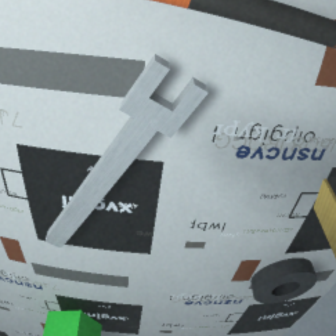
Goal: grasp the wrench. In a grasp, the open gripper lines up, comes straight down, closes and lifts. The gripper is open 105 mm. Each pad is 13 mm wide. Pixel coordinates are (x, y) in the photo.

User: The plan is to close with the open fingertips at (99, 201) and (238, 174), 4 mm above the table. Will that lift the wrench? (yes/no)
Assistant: no
